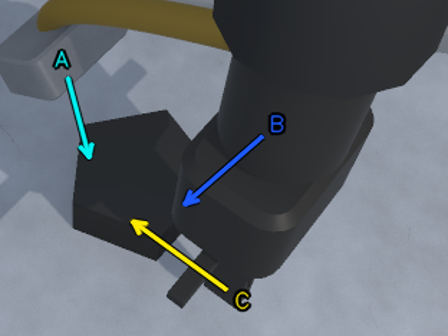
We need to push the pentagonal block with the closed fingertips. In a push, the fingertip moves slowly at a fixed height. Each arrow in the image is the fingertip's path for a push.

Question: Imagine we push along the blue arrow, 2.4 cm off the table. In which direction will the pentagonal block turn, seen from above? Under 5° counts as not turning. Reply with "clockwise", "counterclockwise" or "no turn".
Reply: clockwise
